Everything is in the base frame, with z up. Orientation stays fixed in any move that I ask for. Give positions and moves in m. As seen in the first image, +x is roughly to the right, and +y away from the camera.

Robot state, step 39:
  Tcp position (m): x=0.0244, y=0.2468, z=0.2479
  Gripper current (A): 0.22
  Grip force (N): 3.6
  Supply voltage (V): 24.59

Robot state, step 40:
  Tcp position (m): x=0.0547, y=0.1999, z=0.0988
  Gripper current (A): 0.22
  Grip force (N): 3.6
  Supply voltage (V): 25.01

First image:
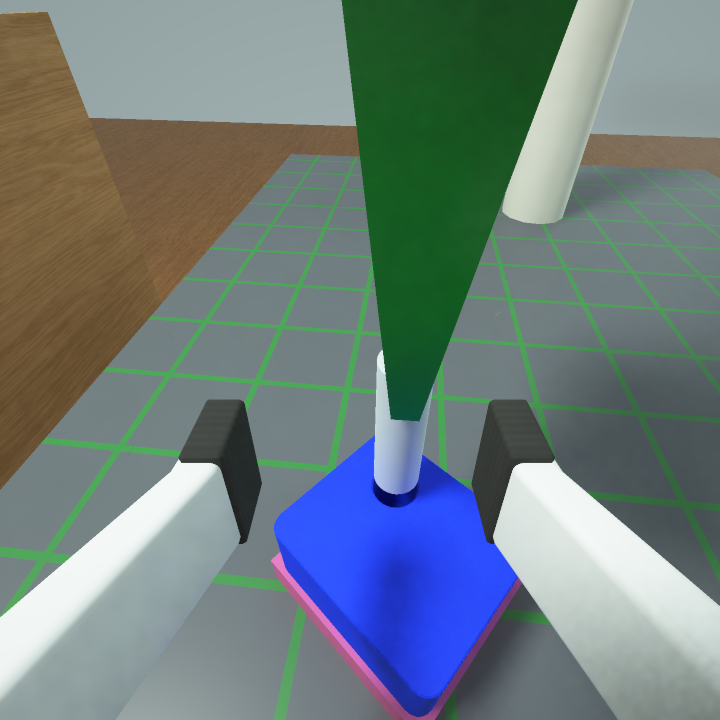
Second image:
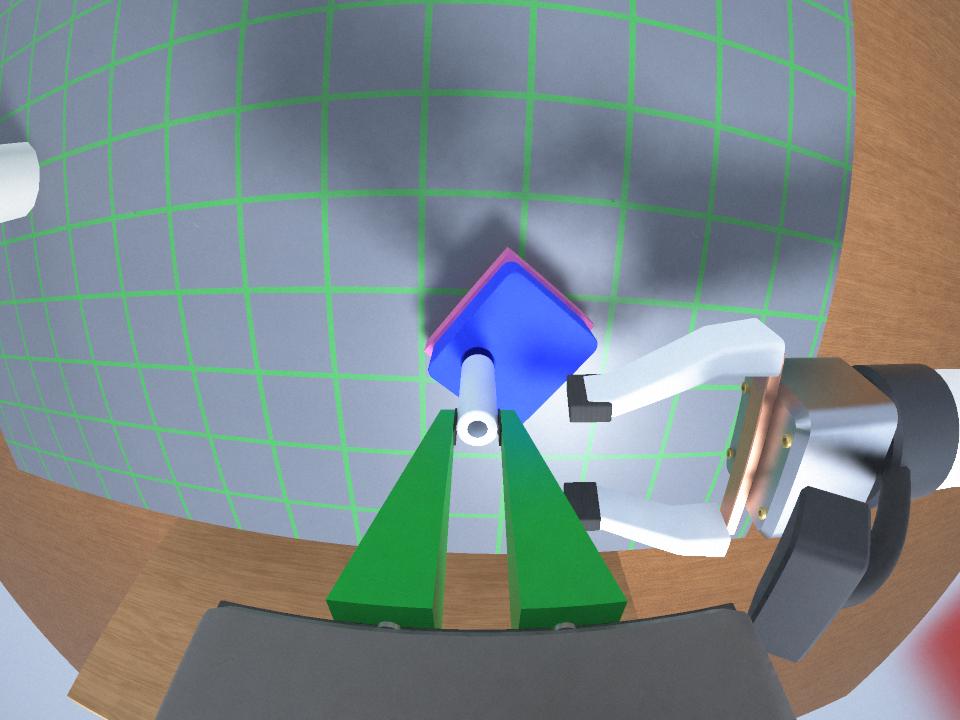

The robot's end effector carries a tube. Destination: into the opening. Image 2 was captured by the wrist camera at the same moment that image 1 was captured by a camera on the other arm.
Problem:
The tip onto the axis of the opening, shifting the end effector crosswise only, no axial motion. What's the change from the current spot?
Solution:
x=0.0000, y=0.0000, z=0.0000
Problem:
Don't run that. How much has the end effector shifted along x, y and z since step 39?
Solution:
x=0.0303, y=-0.0469, z=-0.1491
